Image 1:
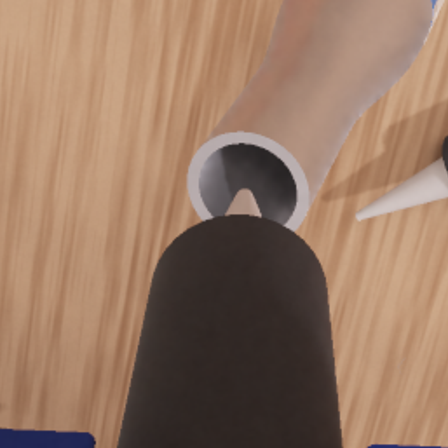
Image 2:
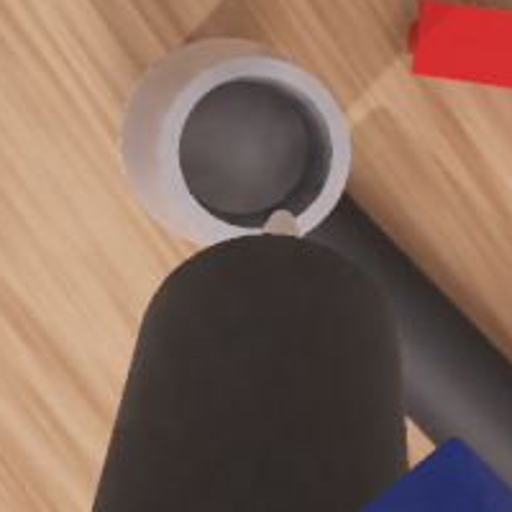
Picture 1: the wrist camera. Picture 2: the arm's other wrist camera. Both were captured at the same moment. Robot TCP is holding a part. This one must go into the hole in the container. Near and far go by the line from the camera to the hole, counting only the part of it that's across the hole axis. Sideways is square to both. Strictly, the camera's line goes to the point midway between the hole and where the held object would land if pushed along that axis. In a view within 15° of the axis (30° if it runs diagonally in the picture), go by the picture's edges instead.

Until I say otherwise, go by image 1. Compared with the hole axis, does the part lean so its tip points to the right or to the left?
left

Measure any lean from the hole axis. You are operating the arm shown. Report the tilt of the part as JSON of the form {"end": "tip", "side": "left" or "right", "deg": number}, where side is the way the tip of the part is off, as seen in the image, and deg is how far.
{"end": "tip", "side": "left", "deg": 9.6}

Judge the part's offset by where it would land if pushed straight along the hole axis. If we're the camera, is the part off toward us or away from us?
toward us

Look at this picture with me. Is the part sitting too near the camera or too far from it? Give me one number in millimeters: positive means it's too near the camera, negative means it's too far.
+5.2 mm

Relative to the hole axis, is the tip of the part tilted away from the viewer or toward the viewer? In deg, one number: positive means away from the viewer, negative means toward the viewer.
13.4

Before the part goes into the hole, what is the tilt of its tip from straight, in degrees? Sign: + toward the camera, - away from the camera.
-13.4°
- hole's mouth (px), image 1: (247, 190)
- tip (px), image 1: (244, 196)
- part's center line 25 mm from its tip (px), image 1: (239, 289)
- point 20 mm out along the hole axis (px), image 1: (196, 271)
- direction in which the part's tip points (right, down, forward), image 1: [-0.04, -0.33, 0.94]
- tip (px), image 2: (282, 221)
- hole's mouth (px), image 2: (255, 152)
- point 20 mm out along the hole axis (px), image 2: (271, 157)
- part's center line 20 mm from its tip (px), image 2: (273, 319)
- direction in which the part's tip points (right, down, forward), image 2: [-0.04, -0.33, 0.94]
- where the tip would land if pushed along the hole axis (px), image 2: (273, 214)
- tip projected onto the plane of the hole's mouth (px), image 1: (268, 158)

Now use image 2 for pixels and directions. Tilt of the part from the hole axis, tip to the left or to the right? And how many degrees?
5.4° right

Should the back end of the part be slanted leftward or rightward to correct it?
It should be slanted rightward.

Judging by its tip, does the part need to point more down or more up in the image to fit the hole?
down
